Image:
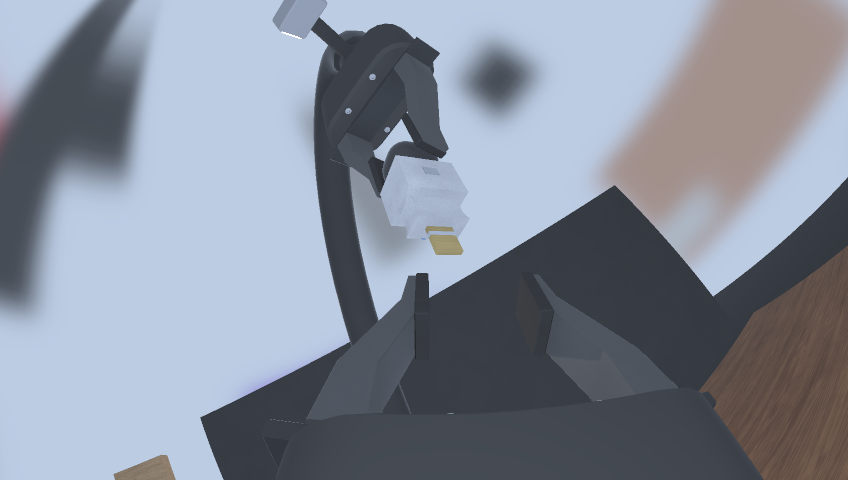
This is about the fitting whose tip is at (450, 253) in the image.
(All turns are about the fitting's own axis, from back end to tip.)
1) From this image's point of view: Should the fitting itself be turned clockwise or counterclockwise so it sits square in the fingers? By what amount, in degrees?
17° clockwise
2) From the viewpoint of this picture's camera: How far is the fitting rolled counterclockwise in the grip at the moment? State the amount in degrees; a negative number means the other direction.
+17
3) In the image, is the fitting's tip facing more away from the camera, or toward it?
toward
